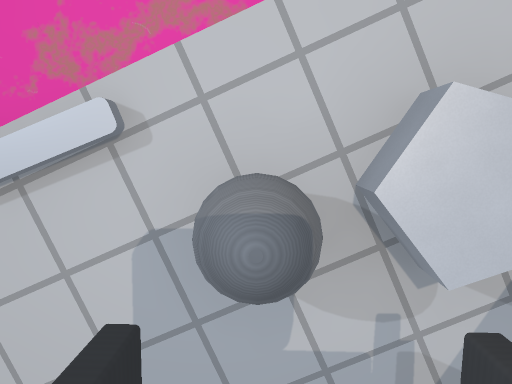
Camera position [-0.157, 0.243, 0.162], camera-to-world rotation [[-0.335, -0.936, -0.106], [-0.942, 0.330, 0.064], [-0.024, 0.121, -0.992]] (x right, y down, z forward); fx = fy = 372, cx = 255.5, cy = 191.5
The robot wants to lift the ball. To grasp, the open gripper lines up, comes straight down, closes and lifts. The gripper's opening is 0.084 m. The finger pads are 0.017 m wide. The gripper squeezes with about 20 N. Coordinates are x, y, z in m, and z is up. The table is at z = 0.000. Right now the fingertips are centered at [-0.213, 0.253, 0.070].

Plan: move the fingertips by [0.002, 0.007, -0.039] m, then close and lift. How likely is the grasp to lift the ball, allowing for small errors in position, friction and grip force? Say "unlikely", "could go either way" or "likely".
could go either way

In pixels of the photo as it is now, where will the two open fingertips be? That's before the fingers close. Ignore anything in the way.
[157, 301] and [386, 306]

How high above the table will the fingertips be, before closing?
0.031 m

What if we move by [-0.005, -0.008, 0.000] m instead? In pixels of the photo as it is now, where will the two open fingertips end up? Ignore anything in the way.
[175, 367] and [494, 375]

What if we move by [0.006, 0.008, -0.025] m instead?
[137, 307] and [390, 313]

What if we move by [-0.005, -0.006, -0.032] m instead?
[191, 314] and [431, 320]

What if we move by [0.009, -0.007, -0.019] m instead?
[171, 293] and [442, 299]

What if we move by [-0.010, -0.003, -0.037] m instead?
[192, 323] and [422, 329]
